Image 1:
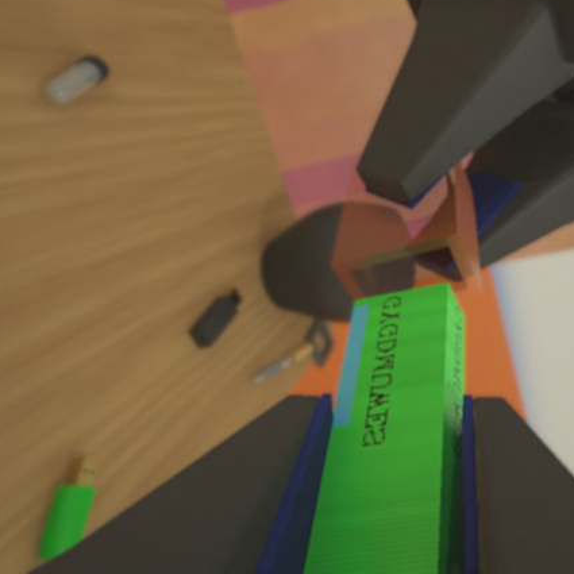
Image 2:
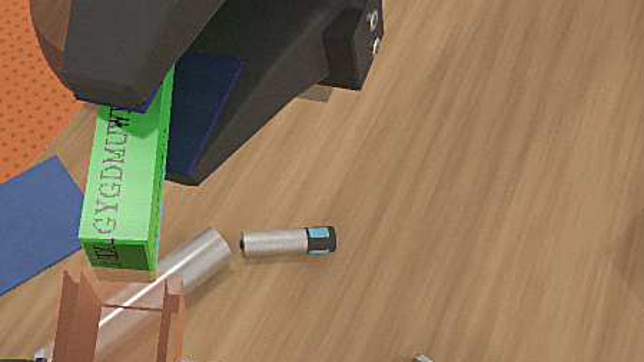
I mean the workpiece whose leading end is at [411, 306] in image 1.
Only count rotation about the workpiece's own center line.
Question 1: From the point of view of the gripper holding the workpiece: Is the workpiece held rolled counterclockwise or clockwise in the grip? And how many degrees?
18.7° counterclockwise
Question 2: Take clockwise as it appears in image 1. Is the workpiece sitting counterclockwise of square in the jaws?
Yes
